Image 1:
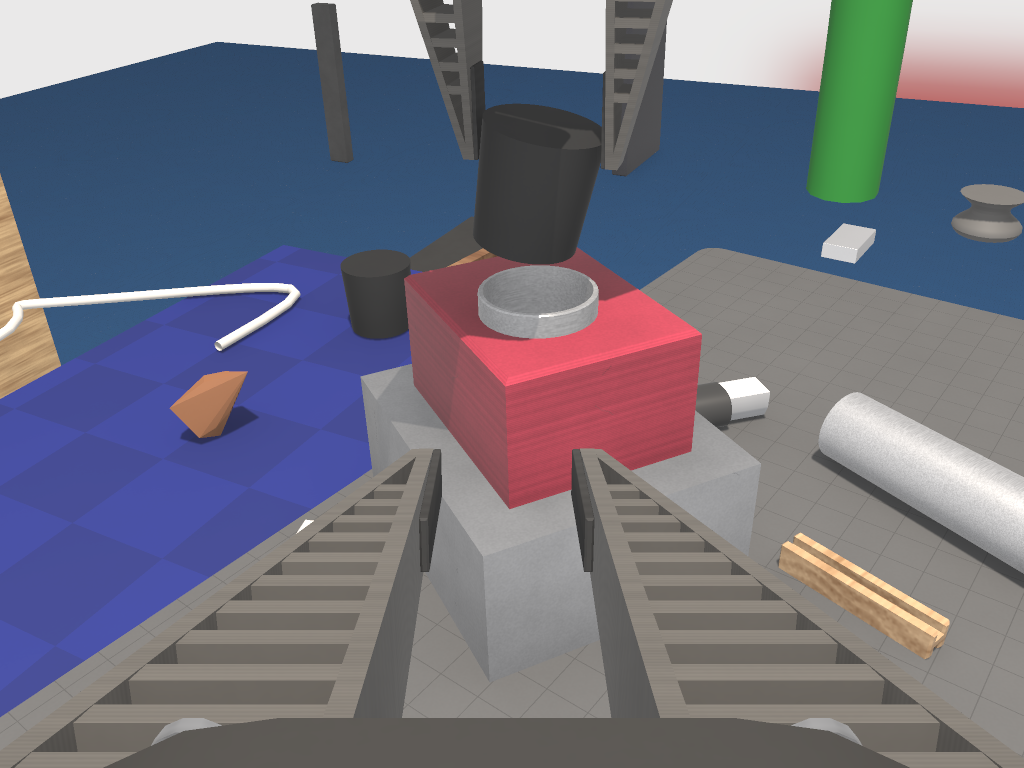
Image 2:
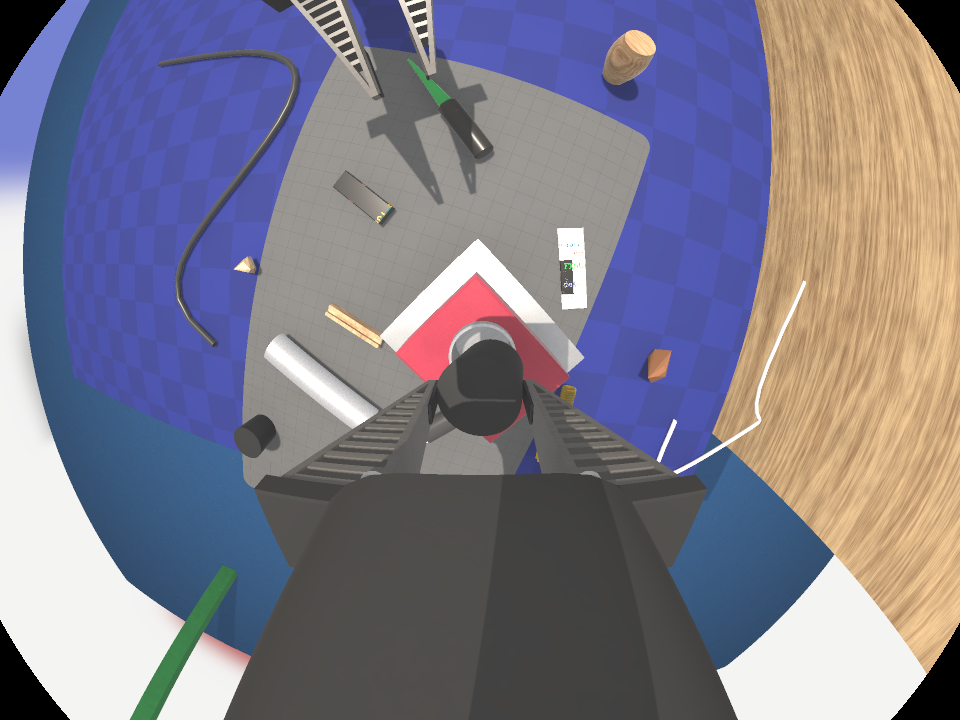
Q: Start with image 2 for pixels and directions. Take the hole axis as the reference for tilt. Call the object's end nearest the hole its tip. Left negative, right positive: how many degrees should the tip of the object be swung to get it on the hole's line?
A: -11°
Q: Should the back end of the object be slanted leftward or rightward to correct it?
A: It should be slanted rightward.
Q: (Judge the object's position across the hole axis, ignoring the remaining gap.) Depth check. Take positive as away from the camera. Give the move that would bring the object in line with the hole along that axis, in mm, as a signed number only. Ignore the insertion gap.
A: -2.1
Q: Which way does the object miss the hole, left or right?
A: right
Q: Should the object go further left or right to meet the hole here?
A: left
